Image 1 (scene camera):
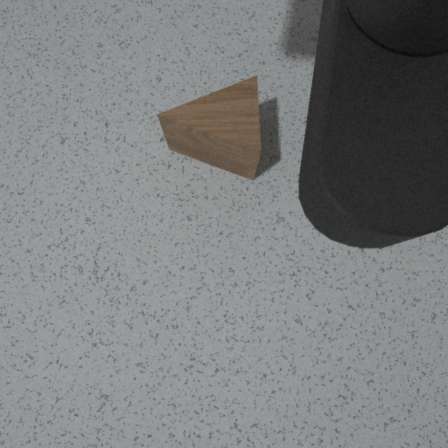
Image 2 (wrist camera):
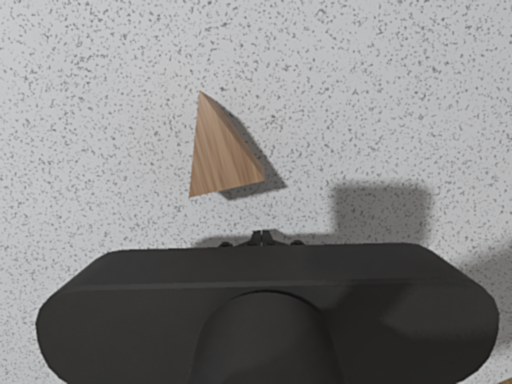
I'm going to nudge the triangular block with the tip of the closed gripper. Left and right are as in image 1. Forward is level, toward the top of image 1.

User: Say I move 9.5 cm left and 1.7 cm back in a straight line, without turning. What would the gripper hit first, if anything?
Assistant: The triangular block
